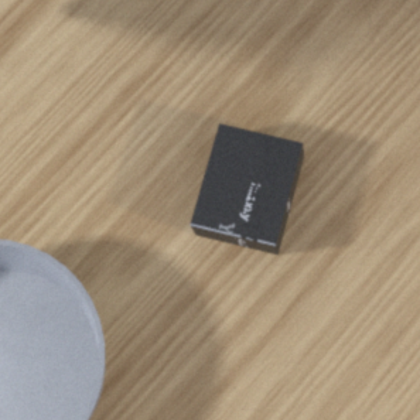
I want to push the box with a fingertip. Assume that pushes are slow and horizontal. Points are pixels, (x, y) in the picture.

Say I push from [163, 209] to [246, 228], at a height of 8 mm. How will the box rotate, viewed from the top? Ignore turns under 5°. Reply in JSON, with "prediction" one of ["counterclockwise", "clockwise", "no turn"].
{"prediction": "counterclockwise"}
